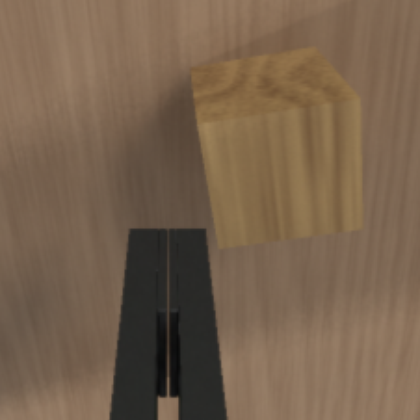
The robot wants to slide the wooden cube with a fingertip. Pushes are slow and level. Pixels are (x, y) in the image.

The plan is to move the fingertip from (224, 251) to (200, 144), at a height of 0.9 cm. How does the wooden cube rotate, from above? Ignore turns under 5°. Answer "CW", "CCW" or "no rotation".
CW
